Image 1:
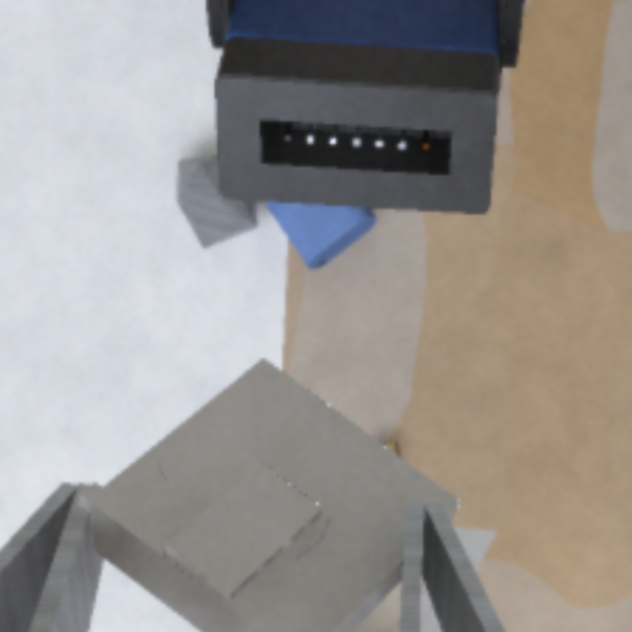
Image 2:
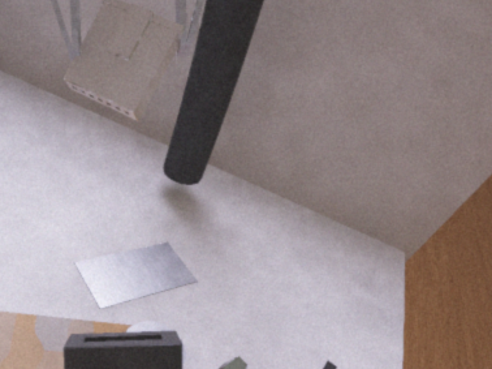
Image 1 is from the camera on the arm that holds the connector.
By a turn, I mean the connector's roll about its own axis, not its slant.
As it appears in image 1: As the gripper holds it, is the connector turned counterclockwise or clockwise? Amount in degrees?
Clockwise, 15 deg

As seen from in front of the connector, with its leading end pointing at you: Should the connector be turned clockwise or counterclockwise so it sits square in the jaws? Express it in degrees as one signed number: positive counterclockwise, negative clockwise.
-15
